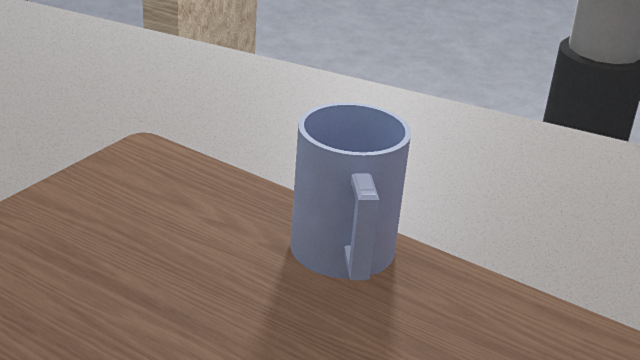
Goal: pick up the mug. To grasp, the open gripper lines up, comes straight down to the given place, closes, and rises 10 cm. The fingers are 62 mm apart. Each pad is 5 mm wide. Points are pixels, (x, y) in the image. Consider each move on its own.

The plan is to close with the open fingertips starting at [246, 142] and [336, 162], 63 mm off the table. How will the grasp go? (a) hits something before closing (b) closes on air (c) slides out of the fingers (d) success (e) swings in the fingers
d

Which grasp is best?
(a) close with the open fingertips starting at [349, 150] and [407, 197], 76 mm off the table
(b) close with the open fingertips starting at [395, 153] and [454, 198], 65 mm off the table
(a)

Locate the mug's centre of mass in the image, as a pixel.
[349, 202]

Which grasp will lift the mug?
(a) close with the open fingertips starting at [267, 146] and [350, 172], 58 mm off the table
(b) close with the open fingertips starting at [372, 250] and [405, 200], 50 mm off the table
(a)

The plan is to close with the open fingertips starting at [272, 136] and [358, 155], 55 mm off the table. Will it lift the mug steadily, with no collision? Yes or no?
No

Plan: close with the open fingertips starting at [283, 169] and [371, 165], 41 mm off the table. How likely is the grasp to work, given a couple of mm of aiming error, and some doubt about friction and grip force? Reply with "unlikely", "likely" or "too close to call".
unlikely

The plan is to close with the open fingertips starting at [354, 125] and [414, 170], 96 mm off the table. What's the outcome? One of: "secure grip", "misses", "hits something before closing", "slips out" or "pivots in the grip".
misses

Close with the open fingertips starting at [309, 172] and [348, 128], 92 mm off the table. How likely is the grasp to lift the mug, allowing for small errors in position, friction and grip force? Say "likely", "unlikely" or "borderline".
borderline
